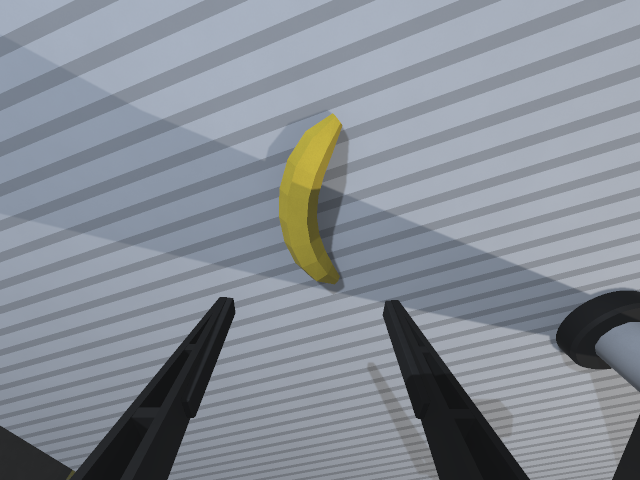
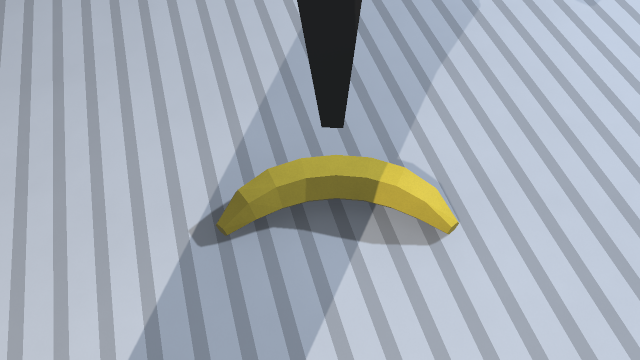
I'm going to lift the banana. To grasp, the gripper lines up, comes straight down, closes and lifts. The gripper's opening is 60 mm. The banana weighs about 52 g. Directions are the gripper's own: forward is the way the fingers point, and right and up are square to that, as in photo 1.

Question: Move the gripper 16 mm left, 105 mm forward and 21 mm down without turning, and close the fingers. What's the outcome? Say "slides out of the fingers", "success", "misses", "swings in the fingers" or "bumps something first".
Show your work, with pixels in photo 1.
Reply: Open fingertips: [253, 235] and [328, 237]
Their height above the table: 5 mm
Way in: clear.
The fingers overlap it by 19 mm from their tips.
Width at the pads: 28 mm
Once gripped, the pads press on it about 5° from head-on.
Weight: about 52 g
Center of mass: [307, 215], 20 mm horizontally from the middle of where it's gripped
The pads can hold that.
Answer: success

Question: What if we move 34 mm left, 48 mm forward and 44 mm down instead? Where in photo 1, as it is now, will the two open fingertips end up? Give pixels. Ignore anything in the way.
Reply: [209, 306] and [303, 307]

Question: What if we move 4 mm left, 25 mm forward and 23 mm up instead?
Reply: [235, 226] and [369, 230]

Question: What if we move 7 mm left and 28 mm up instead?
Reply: [205, 243] and [375, 247]

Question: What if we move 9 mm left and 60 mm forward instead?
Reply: [246, 237] and [345, 239]
